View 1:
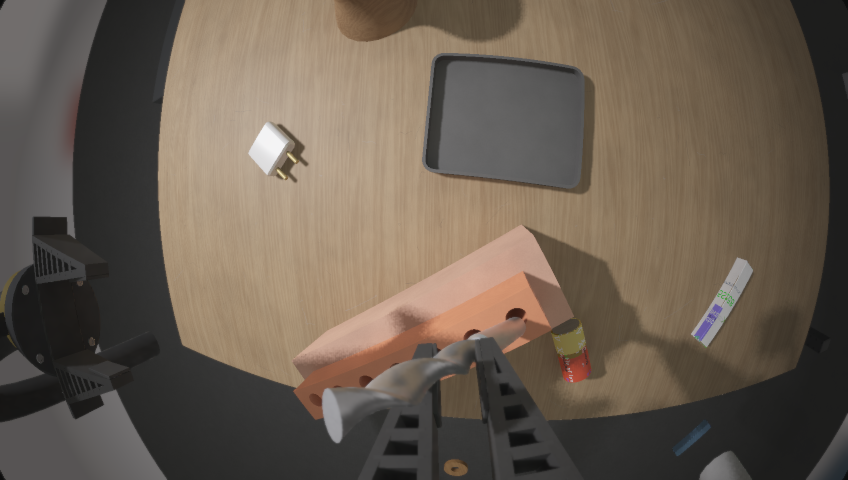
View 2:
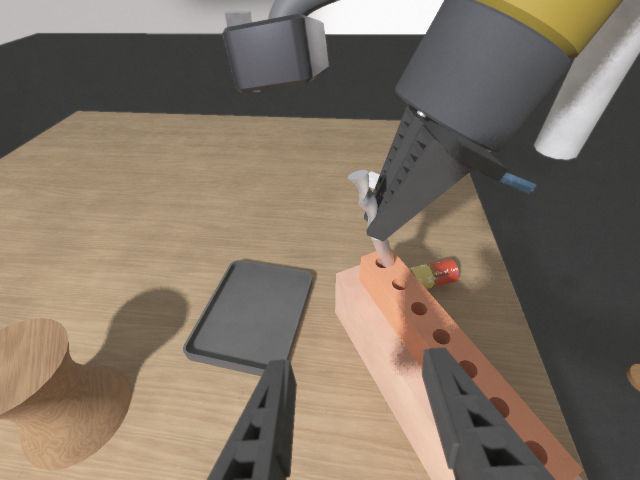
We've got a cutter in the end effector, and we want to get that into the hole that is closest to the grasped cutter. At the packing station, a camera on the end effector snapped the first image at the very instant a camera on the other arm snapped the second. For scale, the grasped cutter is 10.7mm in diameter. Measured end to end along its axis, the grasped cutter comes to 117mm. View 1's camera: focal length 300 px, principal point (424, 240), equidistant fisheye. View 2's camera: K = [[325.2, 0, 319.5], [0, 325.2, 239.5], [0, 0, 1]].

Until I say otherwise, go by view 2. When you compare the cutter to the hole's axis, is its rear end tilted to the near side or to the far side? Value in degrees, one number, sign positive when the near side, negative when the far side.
22.7

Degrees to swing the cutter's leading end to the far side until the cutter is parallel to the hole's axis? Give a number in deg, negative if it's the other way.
-22.7

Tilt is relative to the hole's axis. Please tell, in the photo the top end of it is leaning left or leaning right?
left

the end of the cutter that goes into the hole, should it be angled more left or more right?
left
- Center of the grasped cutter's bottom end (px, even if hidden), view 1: (516, 327)
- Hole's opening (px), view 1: (516, 318)
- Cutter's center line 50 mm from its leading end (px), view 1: (480, 347)
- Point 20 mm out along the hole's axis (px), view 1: (520, 335)
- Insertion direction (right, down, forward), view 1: [0.21, -0.15, 0.97]
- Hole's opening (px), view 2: (382, 262)
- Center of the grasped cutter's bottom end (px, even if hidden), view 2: (387, 261)
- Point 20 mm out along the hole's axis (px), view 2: (385, 245)
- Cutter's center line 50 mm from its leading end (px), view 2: (378, 234)
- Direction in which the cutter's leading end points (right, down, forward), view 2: [0.31, 0.43, 0.85]
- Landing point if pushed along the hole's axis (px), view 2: (387, 263)
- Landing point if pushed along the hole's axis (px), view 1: (515, 325)
